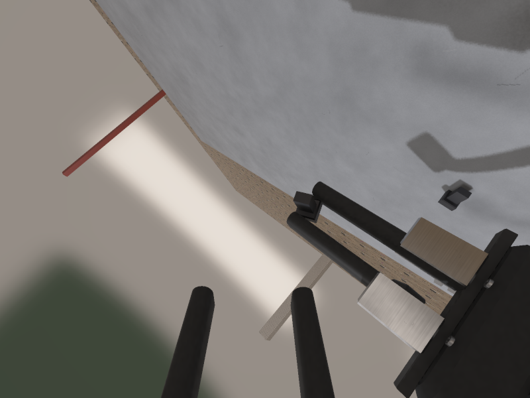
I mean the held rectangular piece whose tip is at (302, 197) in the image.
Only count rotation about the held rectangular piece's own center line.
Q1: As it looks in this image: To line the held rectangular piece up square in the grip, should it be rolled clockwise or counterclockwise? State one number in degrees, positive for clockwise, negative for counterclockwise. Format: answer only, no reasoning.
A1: 19.7
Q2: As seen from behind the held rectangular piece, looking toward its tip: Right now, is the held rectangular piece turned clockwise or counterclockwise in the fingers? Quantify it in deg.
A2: Clockwise, 19.7°
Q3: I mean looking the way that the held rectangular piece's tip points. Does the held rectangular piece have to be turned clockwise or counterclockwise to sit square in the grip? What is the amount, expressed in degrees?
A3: Counterclockwise, 19.7°
